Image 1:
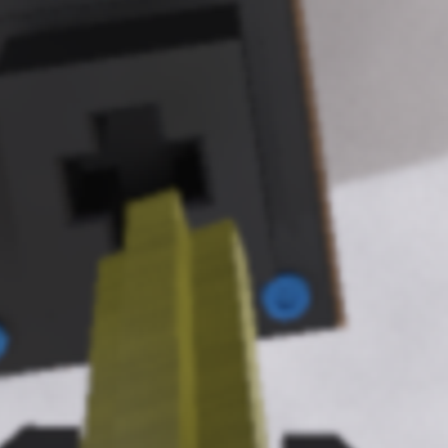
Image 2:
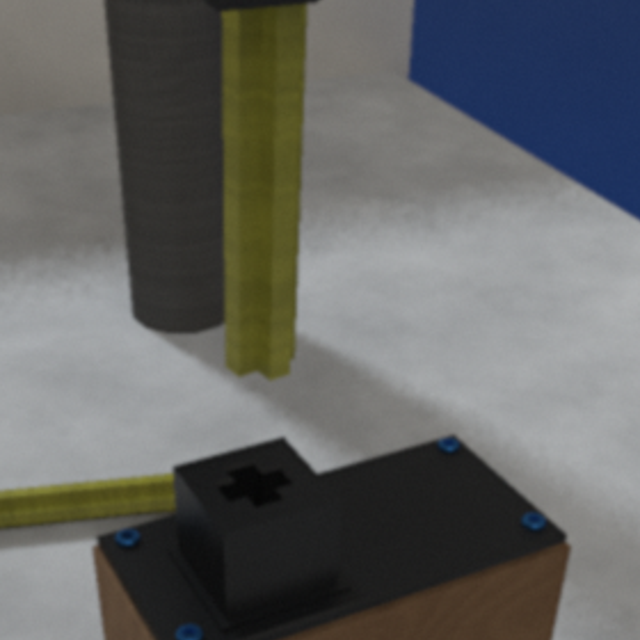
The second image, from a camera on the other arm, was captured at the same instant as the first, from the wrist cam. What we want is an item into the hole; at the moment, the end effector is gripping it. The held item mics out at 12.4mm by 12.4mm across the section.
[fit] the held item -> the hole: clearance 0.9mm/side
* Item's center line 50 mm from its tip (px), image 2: (264, 78)
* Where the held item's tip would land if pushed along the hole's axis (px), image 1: (178, 180)
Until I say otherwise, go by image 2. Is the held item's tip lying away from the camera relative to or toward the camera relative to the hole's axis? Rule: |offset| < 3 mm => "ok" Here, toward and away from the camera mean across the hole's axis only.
Toward
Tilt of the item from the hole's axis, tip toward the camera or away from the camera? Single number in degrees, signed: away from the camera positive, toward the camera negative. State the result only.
1
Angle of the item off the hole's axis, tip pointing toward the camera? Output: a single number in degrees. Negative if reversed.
-1
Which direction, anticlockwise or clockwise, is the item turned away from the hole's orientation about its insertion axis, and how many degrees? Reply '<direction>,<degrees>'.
anticlockwise,9
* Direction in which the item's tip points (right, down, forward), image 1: [-0.02, -0.32, 0.95]
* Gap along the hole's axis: 29.6 mm
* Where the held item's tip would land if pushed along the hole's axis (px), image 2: (262, 494)
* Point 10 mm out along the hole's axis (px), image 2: (254, 440)
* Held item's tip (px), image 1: (173, 261)
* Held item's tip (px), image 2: (260, 362)
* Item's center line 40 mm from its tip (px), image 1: (174, 405)
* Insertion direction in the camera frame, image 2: [-0.01, 0.78, 0.62]
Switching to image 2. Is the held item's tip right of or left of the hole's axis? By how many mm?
Right, 1.3 mm
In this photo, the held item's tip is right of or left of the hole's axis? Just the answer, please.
Right
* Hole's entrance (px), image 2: (255, 482)
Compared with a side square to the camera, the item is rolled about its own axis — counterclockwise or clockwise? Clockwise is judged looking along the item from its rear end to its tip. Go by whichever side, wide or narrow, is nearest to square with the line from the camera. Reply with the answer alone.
Counterclockwise
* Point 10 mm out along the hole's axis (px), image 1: (131, 206)
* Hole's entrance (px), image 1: (134, 181)
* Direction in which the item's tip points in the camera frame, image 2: [-0.03, 0.77, 0.63]
